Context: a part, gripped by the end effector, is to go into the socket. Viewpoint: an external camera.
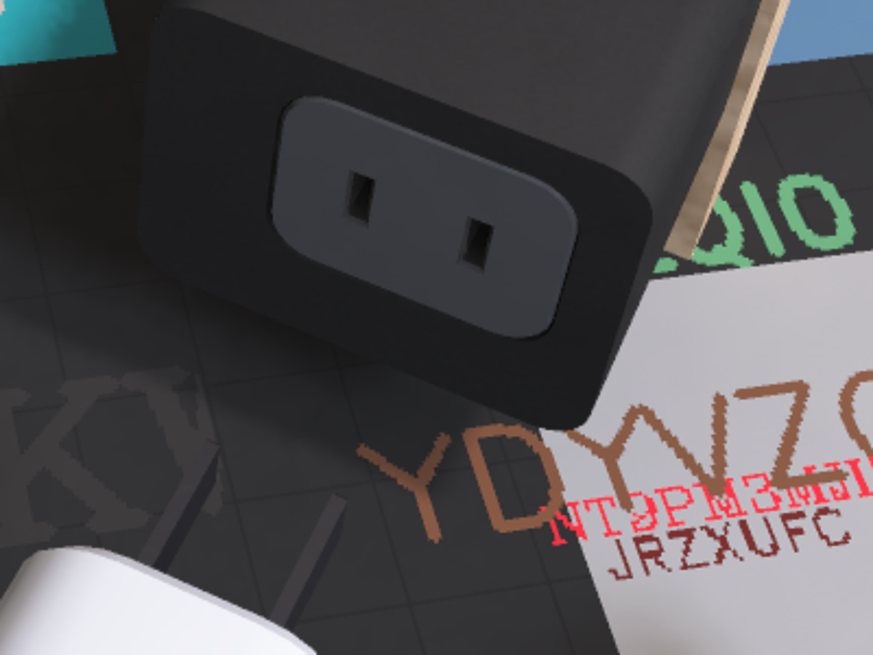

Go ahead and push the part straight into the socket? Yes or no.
Yes. It's lined up and straight, so push it straight in.
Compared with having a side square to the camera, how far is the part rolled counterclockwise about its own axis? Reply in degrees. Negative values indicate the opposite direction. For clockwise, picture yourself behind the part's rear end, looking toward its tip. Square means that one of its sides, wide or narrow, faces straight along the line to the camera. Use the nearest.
10
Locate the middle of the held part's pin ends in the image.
[274, 485]
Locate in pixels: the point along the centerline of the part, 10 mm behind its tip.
[229, 570]
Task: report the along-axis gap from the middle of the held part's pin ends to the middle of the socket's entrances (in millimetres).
35.0
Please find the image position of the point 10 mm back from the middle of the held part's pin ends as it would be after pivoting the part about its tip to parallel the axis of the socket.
[229, 570]
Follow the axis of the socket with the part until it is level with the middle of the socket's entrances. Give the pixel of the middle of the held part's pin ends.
[414, 223]
